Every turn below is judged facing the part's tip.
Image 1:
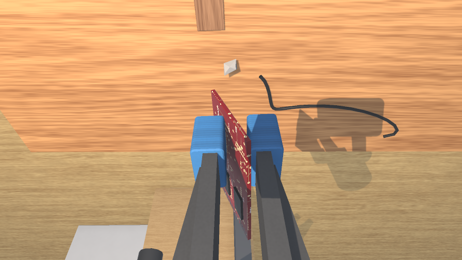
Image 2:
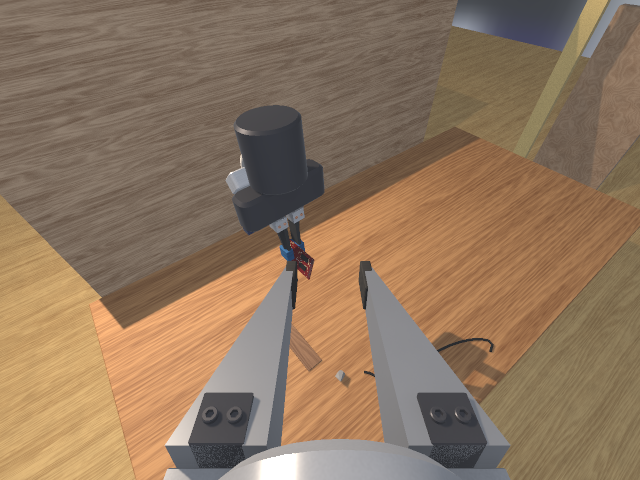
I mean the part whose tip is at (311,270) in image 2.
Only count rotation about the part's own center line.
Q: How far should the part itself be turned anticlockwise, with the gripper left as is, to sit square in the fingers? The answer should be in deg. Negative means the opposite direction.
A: +22

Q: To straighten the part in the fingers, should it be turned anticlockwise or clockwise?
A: Anticlockwise

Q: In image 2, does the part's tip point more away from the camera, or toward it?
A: Toward

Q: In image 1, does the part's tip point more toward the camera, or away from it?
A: Away
